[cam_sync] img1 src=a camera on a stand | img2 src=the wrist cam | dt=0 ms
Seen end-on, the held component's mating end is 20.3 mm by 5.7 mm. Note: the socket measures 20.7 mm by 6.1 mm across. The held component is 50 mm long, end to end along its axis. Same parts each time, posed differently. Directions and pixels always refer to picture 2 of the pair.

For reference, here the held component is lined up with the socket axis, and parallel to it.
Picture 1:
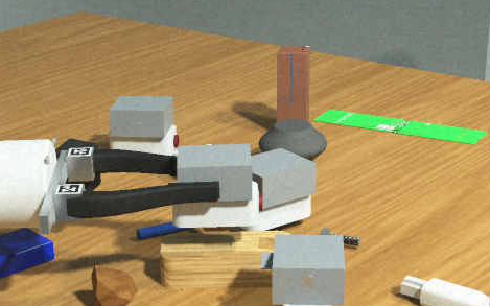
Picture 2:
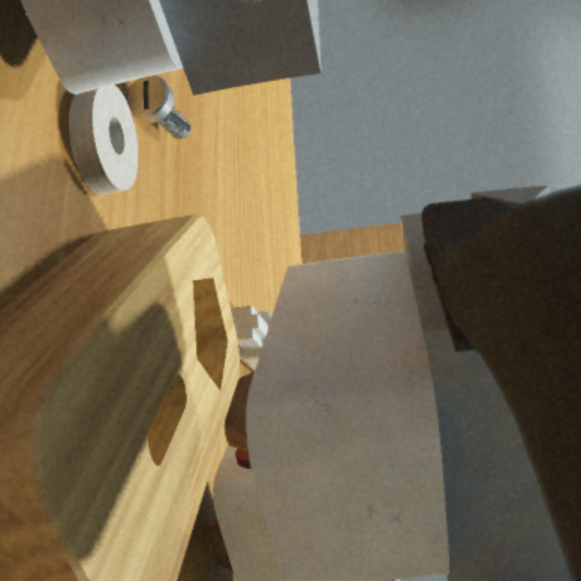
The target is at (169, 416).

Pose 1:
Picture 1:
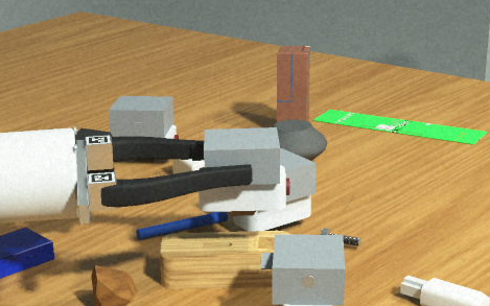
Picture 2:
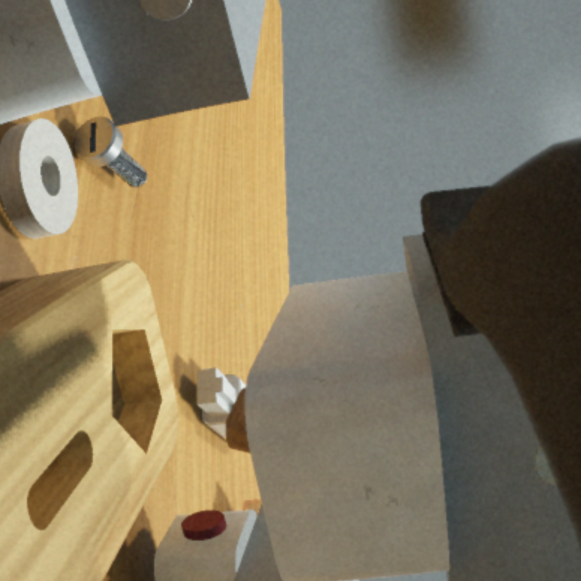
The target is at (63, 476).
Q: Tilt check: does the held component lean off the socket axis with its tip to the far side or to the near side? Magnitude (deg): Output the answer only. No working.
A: 0 deg

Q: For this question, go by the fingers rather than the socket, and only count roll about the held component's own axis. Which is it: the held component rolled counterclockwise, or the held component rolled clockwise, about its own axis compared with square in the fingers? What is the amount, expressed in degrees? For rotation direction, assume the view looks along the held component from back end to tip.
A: clockwise, 8 deg

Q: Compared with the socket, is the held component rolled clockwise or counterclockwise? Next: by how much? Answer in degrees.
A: clockwise, 1 deg

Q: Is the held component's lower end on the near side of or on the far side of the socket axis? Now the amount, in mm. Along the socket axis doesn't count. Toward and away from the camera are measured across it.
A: far side, 16 mm
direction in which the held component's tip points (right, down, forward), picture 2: [-0.99, 0.12, 0.06]

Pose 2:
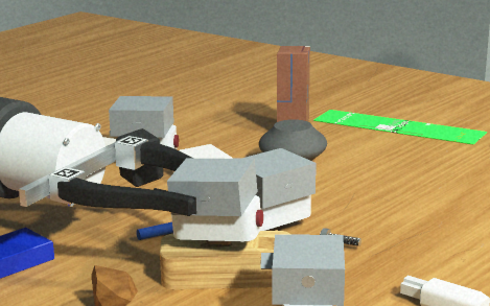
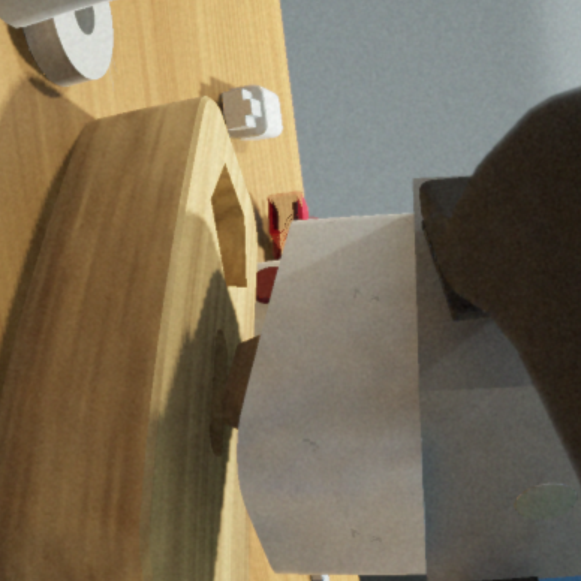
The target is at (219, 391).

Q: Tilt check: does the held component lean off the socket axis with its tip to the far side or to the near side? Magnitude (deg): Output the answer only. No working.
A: far side, 2 deg

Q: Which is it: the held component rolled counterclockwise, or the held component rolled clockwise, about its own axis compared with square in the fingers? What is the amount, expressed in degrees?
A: counterclockwise, 15 deg

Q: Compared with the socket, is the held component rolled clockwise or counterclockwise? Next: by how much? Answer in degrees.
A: clockwise, 17 deg

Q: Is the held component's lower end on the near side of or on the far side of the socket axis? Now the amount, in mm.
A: far side, 2 mm
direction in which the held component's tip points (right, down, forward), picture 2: [-0.99, 0.04, 0.11]

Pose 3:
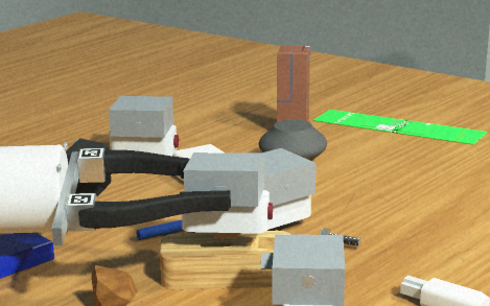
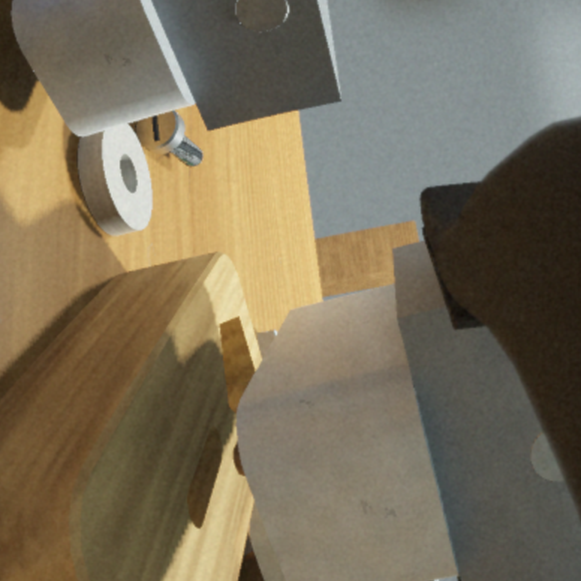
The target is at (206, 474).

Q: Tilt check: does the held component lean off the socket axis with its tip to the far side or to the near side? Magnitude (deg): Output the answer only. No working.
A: far side, 2 deg

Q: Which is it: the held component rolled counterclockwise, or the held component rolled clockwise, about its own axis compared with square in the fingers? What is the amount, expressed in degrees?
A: clockwise, 8 deg

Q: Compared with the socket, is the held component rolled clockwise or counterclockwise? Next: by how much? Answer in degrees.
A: clockwise, 8 deg

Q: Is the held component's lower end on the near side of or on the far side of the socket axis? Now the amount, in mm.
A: far side, 5 mm
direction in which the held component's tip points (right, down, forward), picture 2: [-0.97, 0.23, 0.11]
